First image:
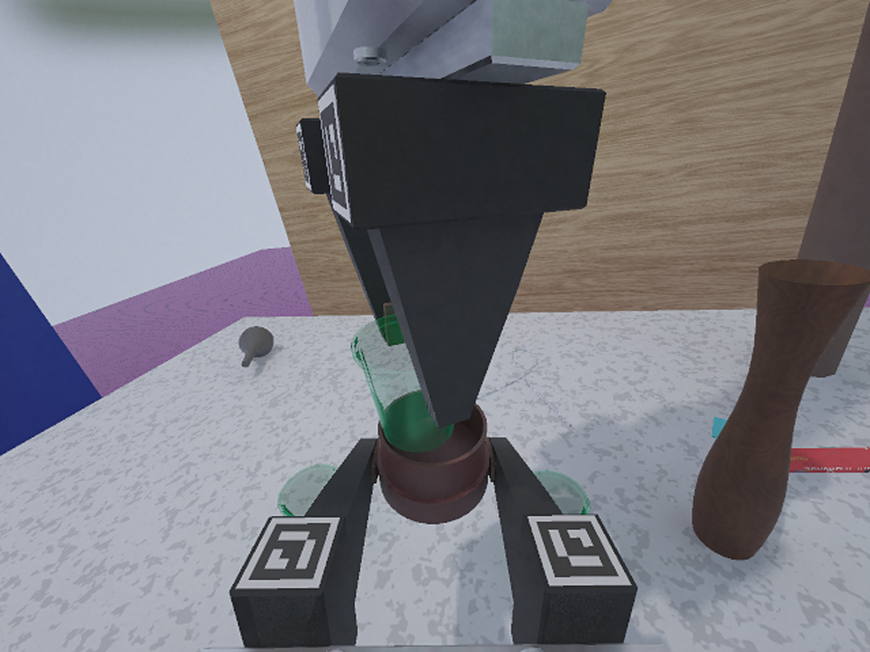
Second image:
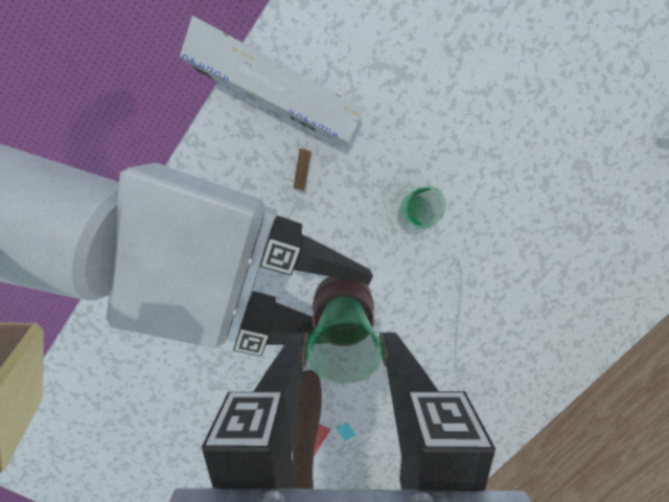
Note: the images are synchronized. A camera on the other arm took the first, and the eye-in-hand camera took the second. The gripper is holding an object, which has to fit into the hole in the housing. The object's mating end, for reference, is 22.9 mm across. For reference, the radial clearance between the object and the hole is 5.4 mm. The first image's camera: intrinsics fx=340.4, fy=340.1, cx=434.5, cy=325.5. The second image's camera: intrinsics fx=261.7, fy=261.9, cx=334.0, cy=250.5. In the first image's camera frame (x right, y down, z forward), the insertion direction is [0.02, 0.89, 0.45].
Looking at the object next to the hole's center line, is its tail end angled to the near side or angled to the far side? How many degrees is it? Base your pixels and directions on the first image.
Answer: 0 deg

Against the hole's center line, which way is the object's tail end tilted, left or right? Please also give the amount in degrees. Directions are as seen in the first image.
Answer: 0 deg

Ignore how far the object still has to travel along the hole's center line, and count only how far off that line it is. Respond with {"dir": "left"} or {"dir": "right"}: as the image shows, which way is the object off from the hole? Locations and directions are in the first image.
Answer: {"dir": "left"}
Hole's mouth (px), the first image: (432, 421)
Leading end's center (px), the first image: (418, 425)
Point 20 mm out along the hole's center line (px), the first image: (431, 372)
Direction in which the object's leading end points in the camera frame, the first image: [0.02, 0.89, 0.45]
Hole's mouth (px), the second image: (343, 320)
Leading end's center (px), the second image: (343, 314)
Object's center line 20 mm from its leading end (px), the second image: (344, 336)
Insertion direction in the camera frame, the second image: [0.02, -0.33, 0.94]
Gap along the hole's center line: 0.2 mm
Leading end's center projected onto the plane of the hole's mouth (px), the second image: (343, 313)
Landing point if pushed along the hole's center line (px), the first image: (418, 425)

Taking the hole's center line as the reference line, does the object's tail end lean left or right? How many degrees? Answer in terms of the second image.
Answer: 0 deg
